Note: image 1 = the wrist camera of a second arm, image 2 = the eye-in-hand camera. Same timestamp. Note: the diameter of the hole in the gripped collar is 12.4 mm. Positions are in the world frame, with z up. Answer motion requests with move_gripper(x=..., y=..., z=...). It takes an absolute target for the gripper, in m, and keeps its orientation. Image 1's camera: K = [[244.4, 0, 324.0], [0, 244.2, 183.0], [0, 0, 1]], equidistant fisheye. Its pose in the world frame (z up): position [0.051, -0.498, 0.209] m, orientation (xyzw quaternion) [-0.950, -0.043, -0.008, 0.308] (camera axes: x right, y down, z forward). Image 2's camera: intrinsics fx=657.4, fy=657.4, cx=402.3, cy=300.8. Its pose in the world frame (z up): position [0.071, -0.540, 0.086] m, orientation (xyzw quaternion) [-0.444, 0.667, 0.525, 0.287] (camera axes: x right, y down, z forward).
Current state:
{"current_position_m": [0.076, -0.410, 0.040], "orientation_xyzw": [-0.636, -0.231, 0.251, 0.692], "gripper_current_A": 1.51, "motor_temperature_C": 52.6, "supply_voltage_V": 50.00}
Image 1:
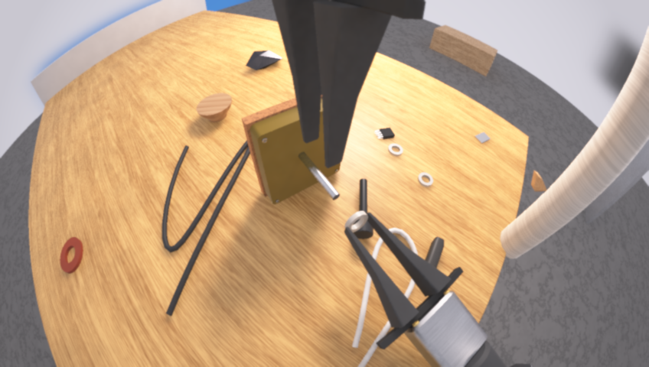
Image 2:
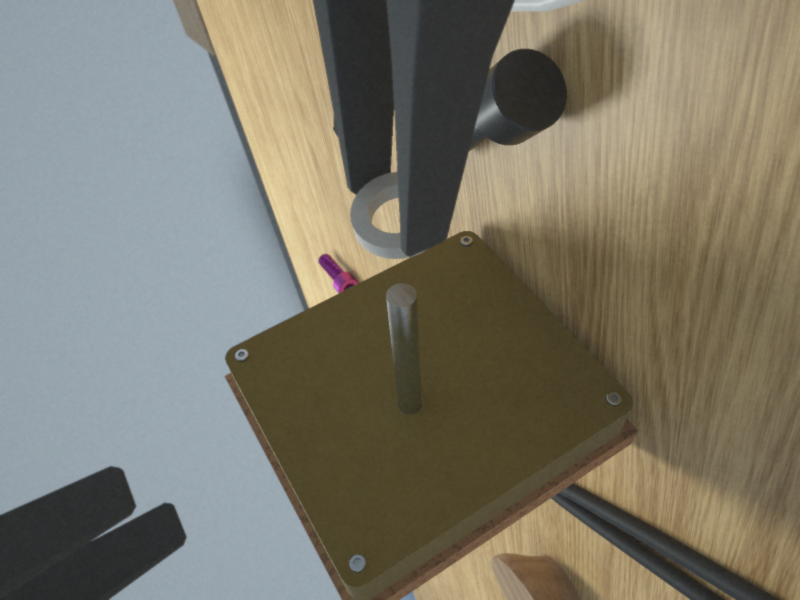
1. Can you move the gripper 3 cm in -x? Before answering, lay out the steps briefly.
Now at [0.076, -0.410, 0.040]
Move by [-0.030, 0.000, 0.000]
x: 0.076 - 0.030 = 0.046
y: -0.410 + 0.000 = -0.410
z: 0.040 + 0.000 = 0.040
Answer: move_gripper(x=0.046, y=-0.410, z=0.040)
